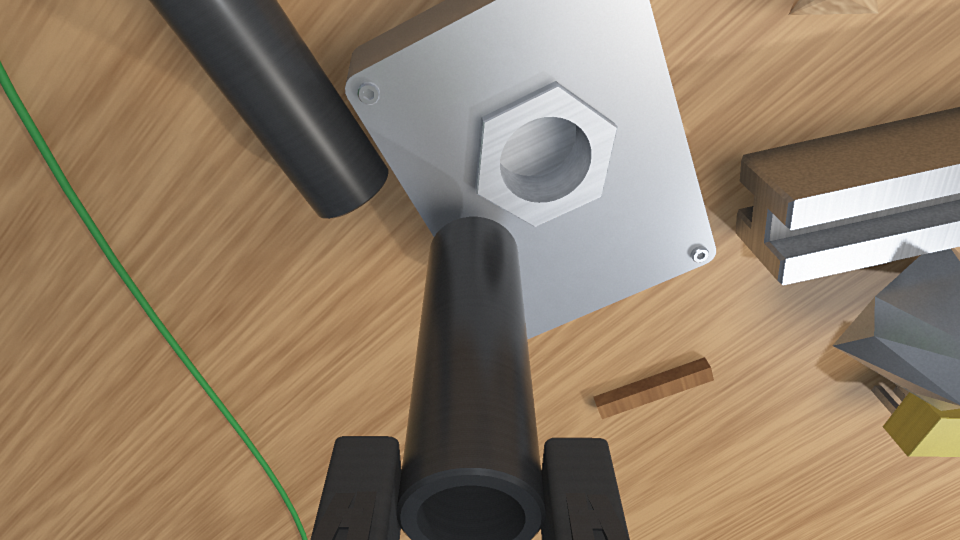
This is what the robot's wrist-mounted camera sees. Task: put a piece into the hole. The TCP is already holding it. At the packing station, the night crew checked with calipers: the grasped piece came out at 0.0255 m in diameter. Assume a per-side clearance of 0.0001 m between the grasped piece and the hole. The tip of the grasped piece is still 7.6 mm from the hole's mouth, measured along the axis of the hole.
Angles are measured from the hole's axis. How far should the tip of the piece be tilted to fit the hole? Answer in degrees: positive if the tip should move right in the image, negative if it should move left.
-6°
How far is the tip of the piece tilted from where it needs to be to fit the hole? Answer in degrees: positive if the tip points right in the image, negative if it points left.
+6°
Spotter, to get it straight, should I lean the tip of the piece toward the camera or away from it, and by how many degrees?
Toward the camera, 3°
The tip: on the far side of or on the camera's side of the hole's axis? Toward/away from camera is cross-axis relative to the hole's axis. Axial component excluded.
Far side
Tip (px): (473, 255)
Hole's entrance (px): (545, 161)
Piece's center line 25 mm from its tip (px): (473, 308)
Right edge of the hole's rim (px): (590, 146)
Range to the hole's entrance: 17.0 cm
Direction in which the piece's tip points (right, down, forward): [0.00, -0.55, 0.83]
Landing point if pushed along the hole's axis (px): (470, 241)
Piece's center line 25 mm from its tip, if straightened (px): (484, 310)
